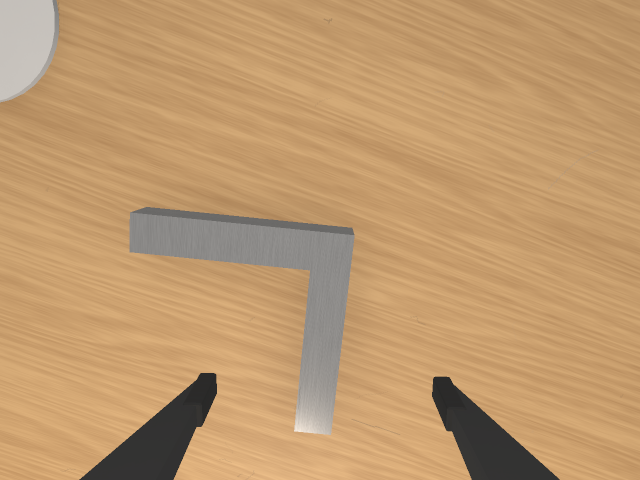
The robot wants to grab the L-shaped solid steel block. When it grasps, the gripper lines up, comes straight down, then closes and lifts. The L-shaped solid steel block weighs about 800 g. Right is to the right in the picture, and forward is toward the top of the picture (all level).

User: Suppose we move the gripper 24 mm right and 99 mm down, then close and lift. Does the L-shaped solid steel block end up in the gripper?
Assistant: Yes

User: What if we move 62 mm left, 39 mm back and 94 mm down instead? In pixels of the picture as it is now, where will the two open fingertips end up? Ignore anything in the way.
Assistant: [152, 360] and [283, 362]

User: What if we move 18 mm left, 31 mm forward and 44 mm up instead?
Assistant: [95, 361] and [407, 366]

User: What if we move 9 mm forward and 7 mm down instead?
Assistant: [220, 350] and [428, 354]

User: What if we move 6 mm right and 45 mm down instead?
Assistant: [254, 331] and [423, 334]

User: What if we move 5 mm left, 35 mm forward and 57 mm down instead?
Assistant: [232, 249] and [396, 251]

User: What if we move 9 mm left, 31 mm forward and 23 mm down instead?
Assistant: [203, 280] and [398, 282]

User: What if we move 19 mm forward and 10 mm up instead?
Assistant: [206, 345] and [442, 349]

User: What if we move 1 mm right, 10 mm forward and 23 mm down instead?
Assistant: [231, 329] and [422, 332]
